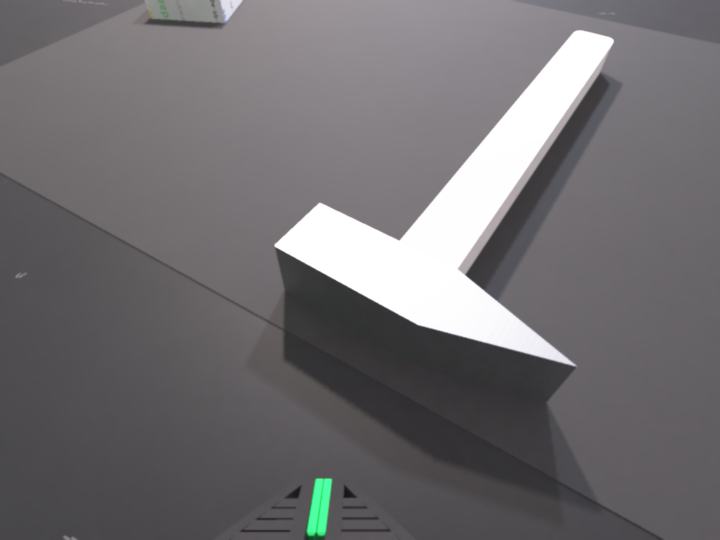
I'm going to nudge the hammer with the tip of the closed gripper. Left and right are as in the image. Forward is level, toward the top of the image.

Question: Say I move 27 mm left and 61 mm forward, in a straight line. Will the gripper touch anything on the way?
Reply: No
